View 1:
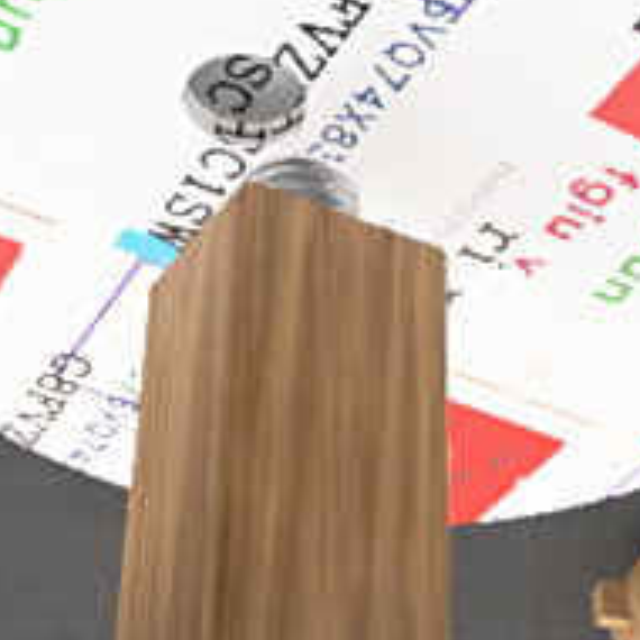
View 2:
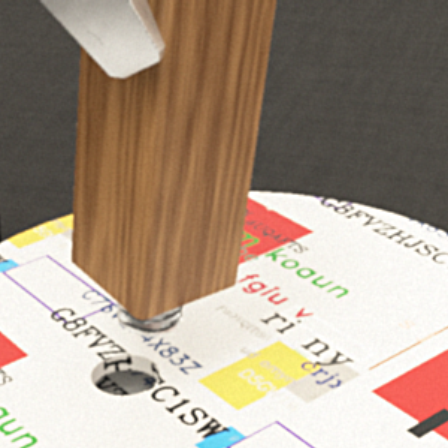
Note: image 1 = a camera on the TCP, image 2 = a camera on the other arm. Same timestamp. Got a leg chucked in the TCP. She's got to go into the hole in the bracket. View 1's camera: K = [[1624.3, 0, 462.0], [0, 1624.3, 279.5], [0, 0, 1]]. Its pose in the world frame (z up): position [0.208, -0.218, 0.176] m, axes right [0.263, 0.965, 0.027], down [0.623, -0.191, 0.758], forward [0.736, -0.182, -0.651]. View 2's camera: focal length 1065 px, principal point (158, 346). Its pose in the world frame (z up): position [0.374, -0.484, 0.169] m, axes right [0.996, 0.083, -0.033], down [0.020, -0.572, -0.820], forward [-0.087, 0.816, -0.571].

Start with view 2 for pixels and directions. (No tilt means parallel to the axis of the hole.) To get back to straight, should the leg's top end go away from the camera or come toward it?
Away

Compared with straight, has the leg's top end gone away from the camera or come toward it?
Toward

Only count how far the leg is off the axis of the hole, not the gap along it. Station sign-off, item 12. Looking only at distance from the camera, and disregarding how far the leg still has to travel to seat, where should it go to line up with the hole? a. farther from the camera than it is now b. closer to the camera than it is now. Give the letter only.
b

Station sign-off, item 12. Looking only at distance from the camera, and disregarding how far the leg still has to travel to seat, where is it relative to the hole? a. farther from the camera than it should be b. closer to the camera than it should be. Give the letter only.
a
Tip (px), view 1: (299, 187)
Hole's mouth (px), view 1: (245, 100)
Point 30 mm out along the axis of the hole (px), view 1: (230, 272)
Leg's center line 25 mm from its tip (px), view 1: (292, 353)
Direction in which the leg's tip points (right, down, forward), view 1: [-0.02, -0.83, 0.55]
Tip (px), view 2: (148, 318)
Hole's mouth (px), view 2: (125, 374)
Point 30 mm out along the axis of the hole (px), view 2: (118, 266)
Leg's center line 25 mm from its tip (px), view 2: (157, 227)
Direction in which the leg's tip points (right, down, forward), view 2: [-0.08, 0.79, 0.61]
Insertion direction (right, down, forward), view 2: [0.03, 0.82, 0.57]
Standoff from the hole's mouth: 12 mm
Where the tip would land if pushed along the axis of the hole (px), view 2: (150, 360)
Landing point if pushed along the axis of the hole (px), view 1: (303, 120)

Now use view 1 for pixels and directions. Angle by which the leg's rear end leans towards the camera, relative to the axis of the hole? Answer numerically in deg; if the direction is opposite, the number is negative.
-7.1
